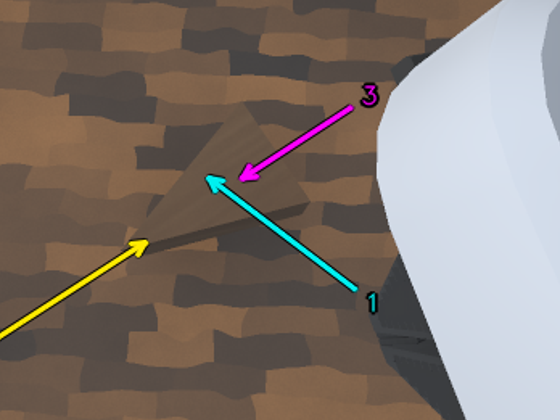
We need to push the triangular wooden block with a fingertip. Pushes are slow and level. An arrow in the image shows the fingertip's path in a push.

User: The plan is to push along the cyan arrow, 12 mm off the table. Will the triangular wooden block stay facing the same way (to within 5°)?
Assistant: No.
